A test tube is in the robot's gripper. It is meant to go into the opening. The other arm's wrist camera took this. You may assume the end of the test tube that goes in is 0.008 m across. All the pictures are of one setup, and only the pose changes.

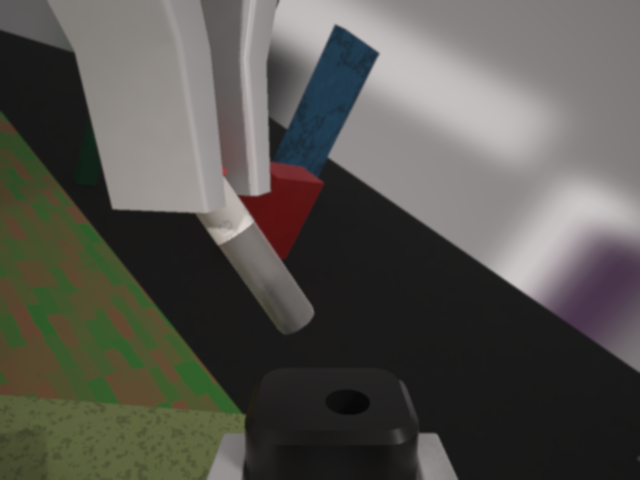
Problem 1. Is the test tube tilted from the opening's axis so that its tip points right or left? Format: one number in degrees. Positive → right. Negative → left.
32

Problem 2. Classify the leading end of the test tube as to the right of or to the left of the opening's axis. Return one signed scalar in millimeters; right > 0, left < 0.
-9.9

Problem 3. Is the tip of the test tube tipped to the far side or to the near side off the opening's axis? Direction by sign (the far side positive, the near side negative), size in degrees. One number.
4

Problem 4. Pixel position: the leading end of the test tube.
(298, 322)

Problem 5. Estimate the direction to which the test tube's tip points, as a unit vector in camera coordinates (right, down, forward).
[0.53, 0.82, 0.24]

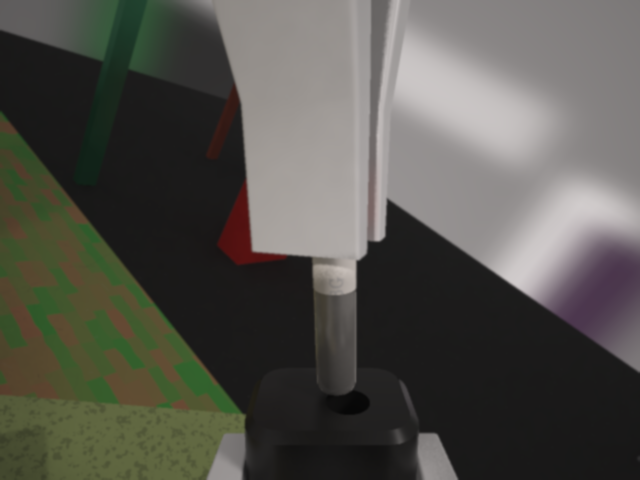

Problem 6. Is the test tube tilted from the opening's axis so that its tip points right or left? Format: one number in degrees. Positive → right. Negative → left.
1

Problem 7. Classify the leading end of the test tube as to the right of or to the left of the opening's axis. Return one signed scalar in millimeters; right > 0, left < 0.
-2.3

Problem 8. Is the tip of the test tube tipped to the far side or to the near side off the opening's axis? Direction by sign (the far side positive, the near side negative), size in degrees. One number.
5

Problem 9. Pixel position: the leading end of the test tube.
(336, 384)

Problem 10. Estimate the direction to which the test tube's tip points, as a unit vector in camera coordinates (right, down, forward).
[0.03, 0.96, 0.29]

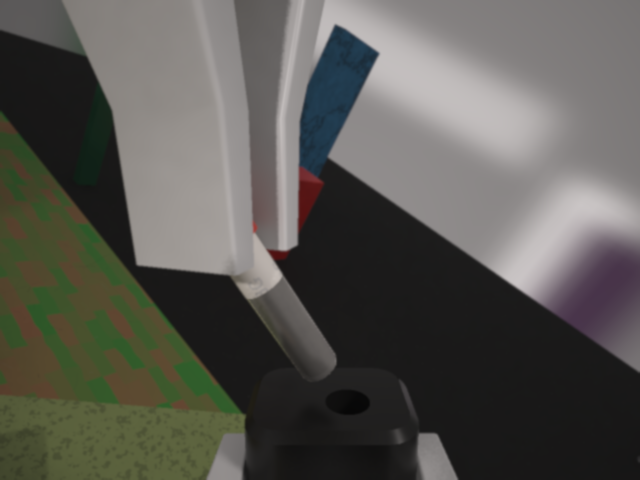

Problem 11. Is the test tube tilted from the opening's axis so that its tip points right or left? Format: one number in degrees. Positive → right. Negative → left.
29

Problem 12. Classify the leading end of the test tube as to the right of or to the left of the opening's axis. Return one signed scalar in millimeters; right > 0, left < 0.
-5.5

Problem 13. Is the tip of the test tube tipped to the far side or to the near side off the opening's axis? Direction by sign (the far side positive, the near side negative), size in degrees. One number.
10

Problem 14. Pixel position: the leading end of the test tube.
(320, 368)

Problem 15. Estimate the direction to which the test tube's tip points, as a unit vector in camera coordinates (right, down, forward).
[0.50, 0.81, 0.31]

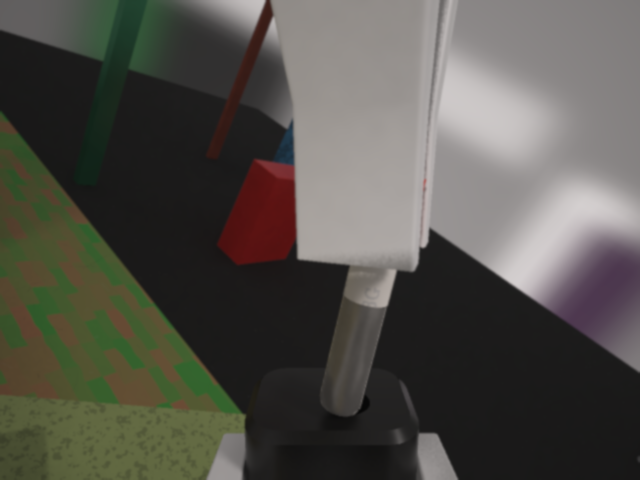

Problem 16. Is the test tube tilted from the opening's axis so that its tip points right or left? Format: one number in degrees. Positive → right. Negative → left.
-12

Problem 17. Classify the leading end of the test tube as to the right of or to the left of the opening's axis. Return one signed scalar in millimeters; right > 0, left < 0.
-1.7

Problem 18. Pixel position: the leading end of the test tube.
(339, 404)

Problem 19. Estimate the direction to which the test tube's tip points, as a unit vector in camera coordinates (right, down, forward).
[-0.21, 0.96, 0.21]

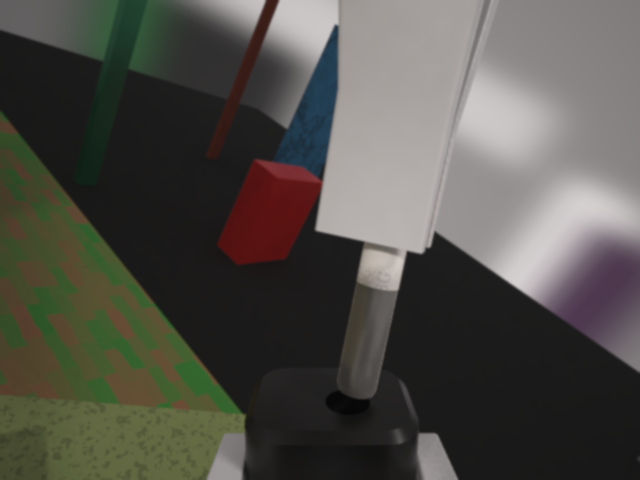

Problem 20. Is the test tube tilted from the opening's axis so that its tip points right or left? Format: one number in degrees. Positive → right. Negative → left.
-10

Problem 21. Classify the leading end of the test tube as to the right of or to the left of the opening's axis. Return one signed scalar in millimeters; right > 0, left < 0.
1.5

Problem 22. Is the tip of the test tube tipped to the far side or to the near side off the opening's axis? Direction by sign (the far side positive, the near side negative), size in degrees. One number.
-6

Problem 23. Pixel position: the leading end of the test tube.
(355, 389)

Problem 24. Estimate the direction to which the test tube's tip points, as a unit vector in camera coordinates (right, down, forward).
[-0.18, 0.98, 0.12]

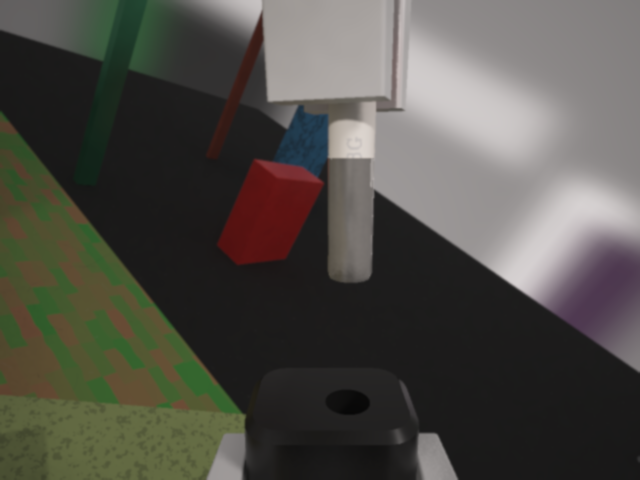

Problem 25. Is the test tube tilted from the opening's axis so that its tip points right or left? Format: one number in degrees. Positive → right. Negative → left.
0

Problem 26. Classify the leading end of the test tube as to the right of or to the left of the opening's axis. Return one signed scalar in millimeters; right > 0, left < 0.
0.0

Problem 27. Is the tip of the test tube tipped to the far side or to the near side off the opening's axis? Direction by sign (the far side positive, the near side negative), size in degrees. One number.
0

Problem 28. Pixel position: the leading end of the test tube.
(349, 276)

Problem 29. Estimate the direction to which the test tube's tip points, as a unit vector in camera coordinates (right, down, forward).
[0.00, 0.98, 0.21]
